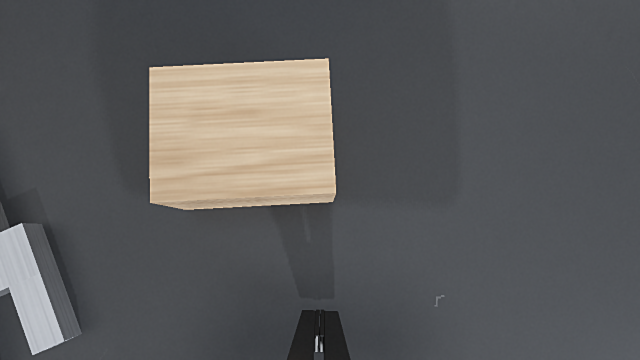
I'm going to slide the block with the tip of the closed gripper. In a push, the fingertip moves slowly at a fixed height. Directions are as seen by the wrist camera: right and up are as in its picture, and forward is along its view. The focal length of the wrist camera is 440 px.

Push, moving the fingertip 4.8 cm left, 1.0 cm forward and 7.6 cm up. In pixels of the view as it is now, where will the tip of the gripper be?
(207, 132)

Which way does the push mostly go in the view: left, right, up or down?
up

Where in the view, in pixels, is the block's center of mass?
(250, 141)

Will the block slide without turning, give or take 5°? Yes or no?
No
